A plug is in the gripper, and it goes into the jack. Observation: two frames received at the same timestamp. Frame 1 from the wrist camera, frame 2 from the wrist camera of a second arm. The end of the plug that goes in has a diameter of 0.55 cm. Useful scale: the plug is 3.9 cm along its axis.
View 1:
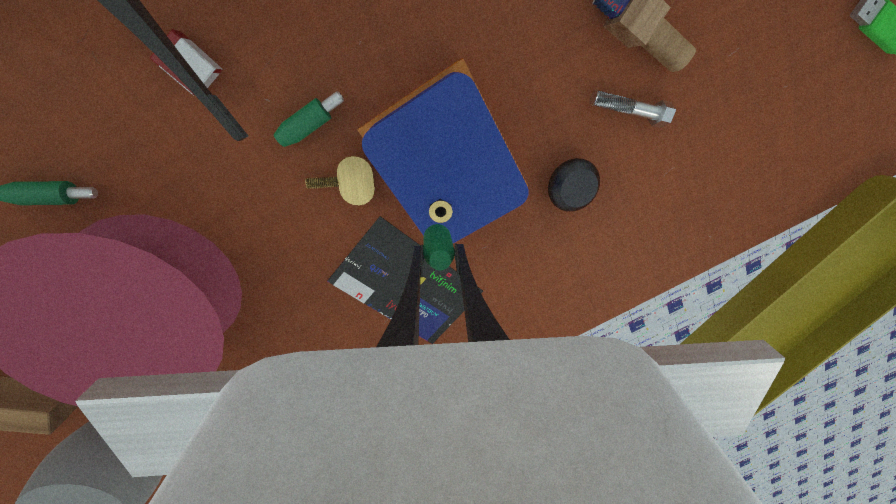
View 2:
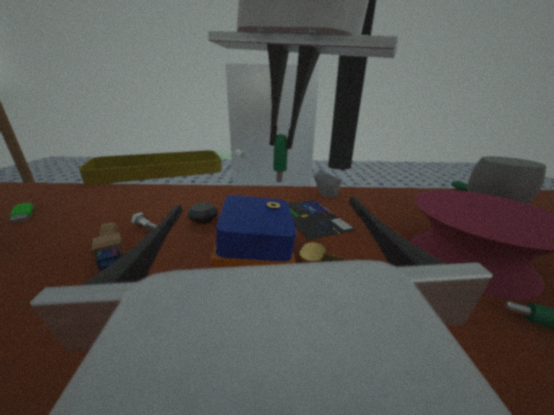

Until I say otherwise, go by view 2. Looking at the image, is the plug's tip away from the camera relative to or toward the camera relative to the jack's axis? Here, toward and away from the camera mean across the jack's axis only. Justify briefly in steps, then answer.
View 2: tip at (279, 181), jack at (273, 204)
View 1: tip at (436, 230), jack at (440, 211)
Let g be the gap along the axis, d the offset away from view 2's camera, and s the offset to the right in view 2
s ≈ 2.2 mm
In view 2 it looks 20.5 mm out along the axis: 0.92 g + 0.39 d = 20.5
In view 1 it looks 8.0 mm out along the axis: 0.37 g + 0.87 d + 0.34 s = 8.0
Solving: g = 22.9 mm, d = -1.4 mm
Answer: toward
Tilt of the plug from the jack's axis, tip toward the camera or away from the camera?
away
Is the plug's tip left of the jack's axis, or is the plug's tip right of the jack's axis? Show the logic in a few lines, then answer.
Tip at (279, 181), jack at (273, 204)
Gap along the axis ≈ 22.8 mm
Pushed straight in, it lands at (275, 205)
Its miss has a component of 2.5 px right
Scale that way ≈ 1.12 px/mm
Offset = 2.5 / 1.12 = 2.2 mm
Answer: right
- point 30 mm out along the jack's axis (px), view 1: (442, 237)
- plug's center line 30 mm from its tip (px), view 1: (439, 252)
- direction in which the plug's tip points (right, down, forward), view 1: [-0.08, -0.33, 0.94]
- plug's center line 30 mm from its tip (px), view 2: (280, 146)
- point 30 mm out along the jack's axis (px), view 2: (277, 172)
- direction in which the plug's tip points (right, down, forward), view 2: [-0.04, 0.86, 0.52]
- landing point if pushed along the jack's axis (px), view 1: (435, 211)
